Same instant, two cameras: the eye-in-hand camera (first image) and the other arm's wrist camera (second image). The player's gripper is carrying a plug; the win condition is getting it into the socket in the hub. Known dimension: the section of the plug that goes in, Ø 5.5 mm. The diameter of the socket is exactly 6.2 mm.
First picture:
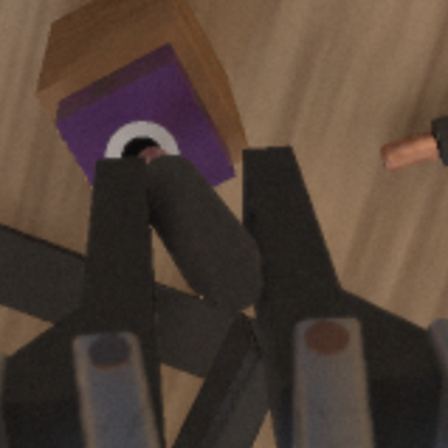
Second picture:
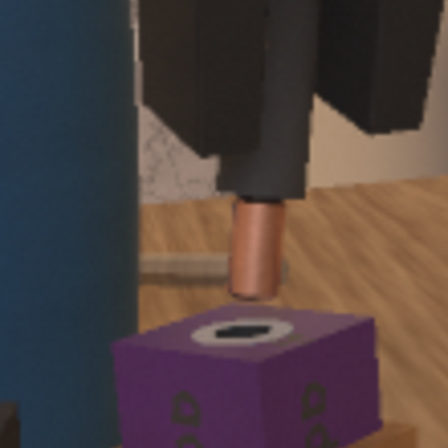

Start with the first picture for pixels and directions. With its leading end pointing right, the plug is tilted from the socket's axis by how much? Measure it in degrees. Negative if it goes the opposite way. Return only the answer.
-10
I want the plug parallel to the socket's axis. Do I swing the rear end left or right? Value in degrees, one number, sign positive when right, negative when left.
-10
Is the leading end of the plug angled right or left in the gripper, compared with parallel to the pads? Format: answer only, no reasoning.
left
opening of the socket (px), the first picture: x=142, y=156
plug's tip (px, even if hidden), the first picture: x=151, y=163
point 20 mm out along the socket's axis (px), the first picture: x=144, y=203
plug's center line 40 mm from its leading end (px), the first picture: x=222, y=263
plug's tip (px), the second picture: x=252, y=299
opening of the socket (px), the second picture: x=242, y=332
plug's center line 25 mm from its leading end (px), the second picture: x=271, y=58
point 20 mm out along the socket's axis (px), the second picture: x=226, y=141
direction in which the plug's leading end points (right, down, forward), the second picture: [-0.08, 0.99, 0.11]
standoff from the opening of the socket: 0.3 cm
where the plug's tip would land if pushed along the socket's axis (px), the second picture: x=254, y=330
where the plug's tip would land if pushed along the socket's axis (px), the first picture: x=151, y=156
